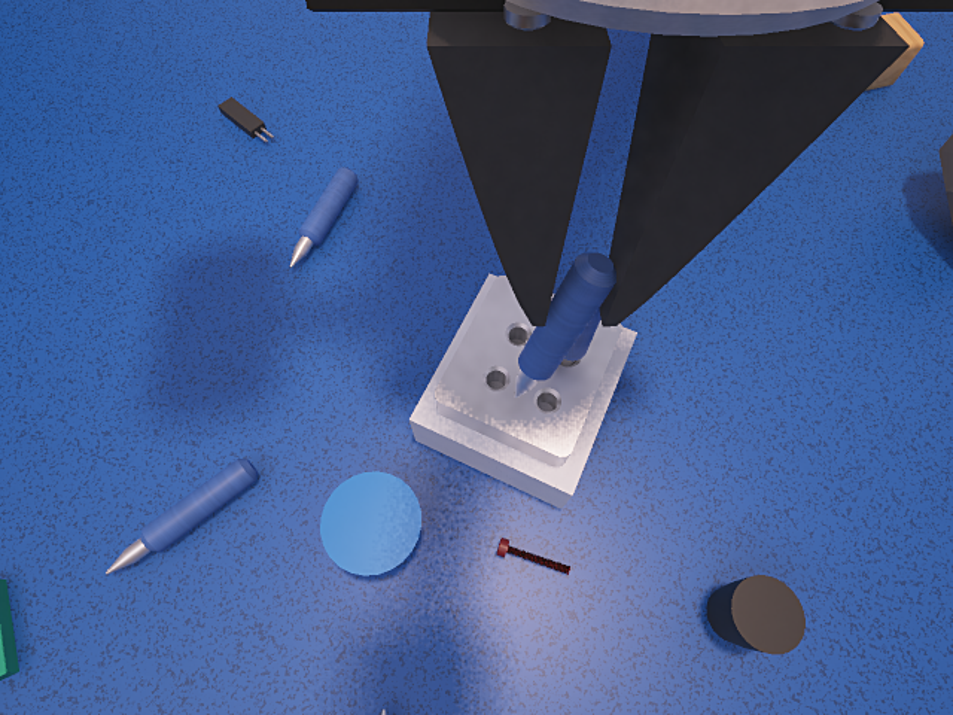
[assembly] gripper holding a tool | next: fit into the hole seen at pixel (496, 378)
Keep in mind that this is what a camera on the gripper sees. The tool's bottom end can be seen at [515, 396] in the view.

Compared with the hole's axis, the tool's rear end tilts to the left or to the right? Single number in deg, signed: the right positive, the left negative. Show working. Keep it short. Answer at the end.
Tip at [515, 396]
50 mm back along its center line: [595, 270]
If it were straight, that would be at [534, 303]
The difference has a component of 59.0 px to the right
At about 5.04 px/mm, that's 59.0 / 5.04 = 11.7 mm
Its rear end leans asin(11.7 / 50) = 14° that way, so its tip points to the left
Final answer: 14
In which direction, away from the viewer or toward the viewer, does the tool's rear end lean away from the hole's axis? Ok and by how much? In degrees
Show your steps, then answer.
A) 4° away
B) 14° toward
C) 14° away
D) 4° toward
Tip at [515, 396]
50 mm back along its center line: [595, 270]
If it were straight, that would be at [534, 303]
The difference has a component of 49.5 px away from the viewer
At about 4.24 px/mm, that's 49.5 / 4.24 = 11.7 mm
Its rear end leans asin(11.7 / 50) = 14° that way, so its tip points toward the viewer
Final answer: C
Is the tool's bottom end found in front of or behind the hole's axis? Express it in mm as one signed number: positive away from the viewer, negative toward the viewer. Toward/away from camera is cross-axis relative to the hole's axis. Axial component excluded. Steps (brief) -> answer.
Tip at [515, 396], hole at [496, 378]
Gap along the axis ≈ 12.9 mm
Pushed straight in, it lands at [512, 412]
Its miss has a component of 31.1 px toward the viewer
Scale that way ≈ 3.11 px/mm
Offset = 31.1 / 3.11 = 10.0 mm
Final answer: -10.0
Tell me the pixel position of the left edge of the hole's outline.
[486, 376]
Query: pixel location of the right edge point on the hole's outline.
[506, 380]
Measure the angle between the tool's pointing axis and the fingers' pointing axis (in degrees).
16°
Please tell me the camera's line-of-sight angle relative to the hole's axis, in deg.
23°
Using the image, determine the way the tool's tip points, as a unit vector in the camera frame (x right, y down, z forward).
[-0.27, 0.57, 0.78]
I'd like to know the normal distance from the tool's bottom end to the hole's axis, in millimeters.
11.8 mm
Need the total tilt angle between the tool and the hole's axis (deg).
19°
